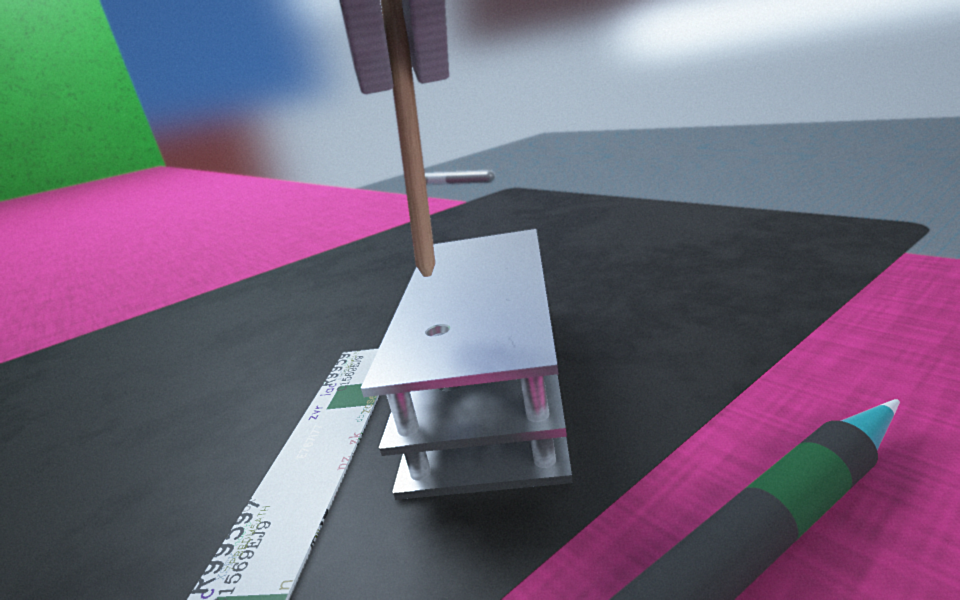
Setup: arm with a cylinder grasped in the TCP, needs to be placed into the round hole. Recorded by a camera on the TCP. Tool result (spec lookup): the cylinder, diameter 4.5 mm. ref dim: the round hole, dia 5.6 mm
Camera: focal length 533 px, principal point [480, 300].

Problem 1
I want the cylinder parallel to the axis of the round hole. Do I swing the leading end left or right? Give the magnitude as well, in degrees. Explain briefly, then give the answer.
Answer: Leading end at [427, 275]
50 mm back along its center line: [396, 34]
If it were straight, that would be at [372, 35]
The difference has a component of 23.9 px right
At about 5.15 px/mm, that's 23.9 / 5.15 = 4.6 mm
Its rear end leans asin(4.6 / 50) = 5° that way, so its leading end points left
=> right, 5°
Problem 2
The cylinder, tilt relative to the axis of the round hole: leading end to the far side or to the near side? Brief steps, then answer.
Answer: Leading end at [427, 275]
50 mm back along its center line: [396, 34]
If it were straight, that would be at [372, 35]
The difference has a component of 1.5 px to the far side
At about 0.46 px/mm, that's 1.5 / 0.46 = 3.3 mm
Its rear end leans asin(3.3 / 50) = 4° that way, so its leading end points to the near side
=> near side
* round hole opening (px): [437, 330]
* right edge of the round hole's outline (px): [449, 327]
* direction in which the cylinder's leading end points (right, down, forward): [0.09, 0.94, 0.32]
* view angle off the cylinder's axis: 74°
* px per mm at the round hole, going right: 4.2
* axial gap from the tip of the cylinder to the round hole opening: 14.3 mm
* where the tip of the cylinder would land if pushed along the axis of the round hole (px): [439, 331]
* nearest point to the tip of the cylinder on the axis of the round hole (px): [425, 275]
